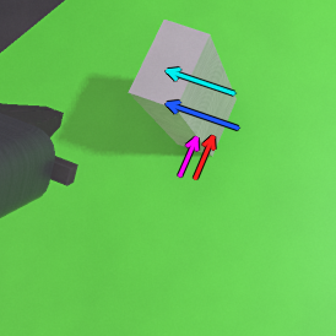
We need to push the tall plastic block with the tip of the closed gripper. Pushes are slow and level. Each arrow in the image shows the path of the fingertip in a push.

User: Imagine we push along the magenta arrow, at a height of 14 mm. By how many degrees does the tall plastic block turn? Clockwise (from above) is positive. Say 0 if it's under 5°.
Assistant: 0
